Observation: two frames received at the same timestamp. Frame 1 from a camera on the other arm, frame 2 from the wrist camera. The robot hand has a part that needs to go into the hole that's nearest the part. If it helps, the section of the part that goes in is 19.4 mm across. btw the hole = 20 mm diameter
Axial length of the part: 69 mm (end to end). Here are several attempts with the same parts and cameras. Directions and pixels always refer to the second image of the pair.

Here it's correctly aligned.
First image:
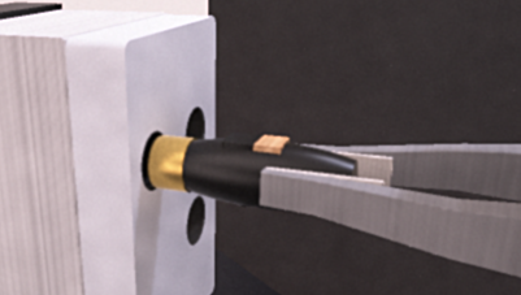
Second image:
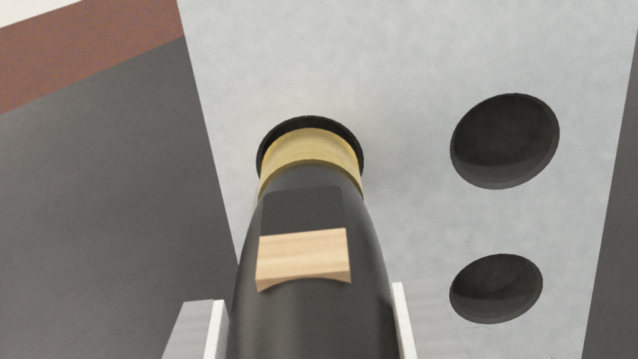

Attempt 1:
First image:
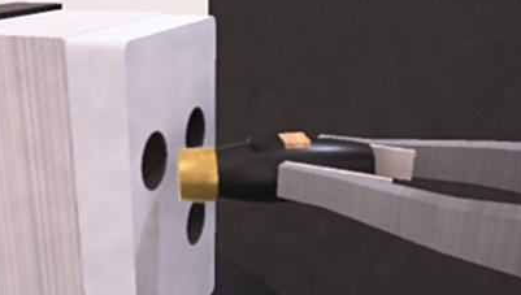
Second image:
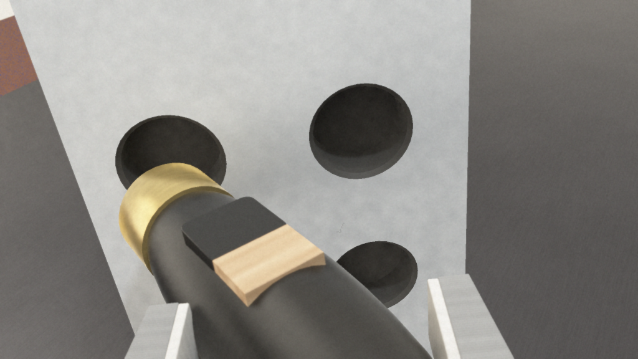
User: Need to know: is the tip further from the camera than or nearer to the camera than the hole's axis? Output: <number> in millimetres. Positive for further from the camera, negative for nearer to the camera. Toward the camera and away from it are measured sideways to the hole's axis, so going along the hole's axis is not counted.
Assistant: +4.3
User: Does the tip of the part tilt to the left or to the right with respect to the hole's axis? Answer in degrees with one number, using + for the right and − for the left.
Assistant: -25
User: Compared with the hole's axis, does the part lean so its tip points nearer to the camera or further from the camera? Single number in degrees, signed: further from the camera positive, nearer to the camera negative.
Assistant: +11
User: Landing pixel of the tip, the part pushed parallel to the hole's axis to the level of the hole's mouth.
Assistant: (170, 182)

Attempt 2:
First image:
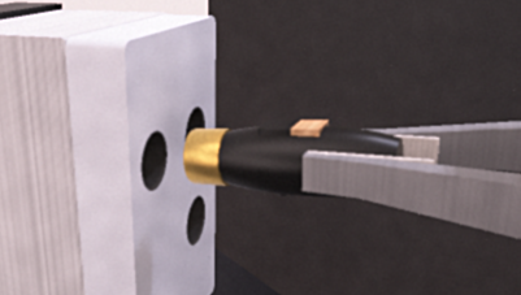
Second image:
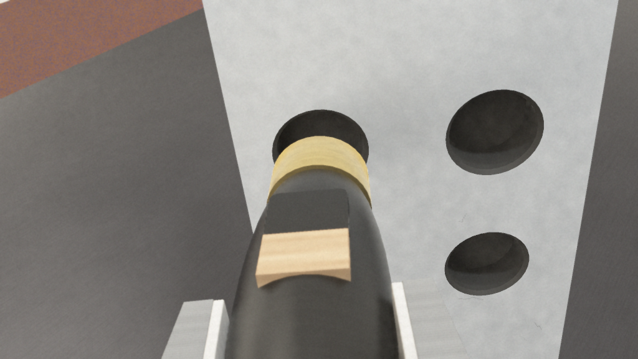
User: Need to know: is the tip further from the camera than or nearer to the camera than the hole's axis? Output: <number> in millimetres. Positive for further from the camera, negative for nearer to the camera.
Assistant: -3.6
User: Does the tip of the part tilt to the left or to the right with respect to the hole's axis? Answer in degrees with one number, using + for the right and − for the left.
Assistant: +3
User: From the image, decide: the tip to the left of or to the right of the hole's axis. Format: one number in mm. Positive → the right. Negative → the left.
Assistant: -0.3
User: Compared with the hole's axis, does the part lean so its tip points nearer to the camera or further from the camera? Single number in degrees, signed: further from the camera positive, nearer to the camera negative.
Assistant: +5
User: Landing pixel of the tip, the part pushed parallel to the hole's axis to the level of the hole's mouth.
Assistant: (318, 139)

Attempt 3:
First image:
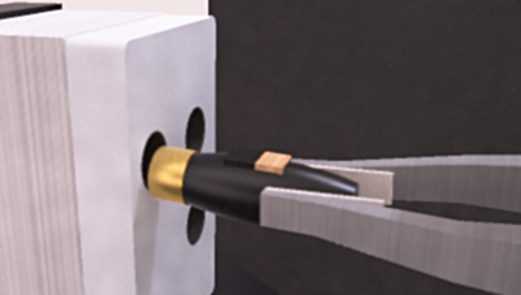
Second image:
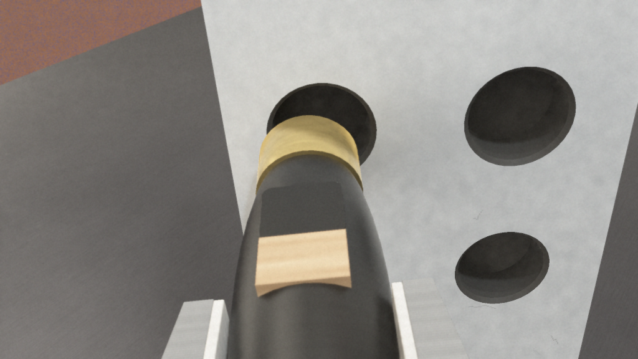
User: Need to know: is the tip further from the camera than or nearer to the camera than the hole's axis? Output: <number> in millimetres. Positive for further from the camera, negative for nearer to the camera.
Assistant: +3.2
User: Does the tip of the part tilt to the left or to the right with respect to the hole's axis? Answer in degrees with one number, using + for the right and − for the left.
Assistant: 0
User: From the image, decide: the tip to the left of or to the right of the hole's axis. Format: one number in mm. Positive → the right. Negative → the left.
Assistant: -2.7
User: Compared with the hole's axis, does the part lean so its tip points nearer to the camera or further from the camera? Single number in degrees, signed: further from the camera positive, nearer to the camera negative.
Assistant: -3
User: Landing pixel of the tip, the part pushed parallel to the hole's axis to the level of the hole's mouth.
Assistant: (308, 148)

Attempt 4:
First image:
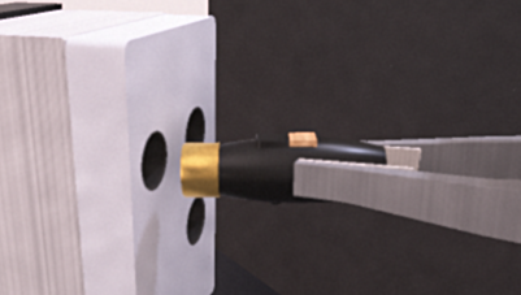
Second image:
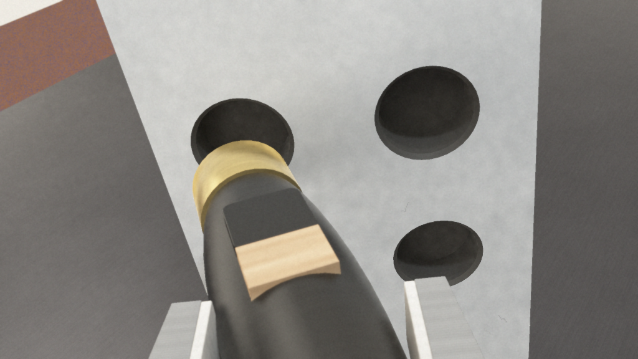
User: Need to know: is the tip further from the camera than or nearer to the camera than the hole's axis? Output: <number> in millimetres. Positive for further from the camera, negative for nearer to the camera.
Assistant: +1.9
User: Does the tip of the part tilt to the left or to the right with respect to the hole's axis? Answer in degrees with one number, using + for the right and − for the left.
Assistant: -15
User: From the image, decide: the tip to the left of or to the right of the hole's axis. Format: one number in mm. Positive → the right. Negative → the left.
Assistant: +0.8
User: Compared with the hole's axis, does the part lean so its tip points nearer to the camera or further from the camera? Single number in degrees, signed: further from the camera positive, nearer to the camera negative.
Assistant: +7
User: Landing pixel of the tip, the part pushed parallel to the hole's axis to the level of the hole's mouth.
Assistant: (245, 153)
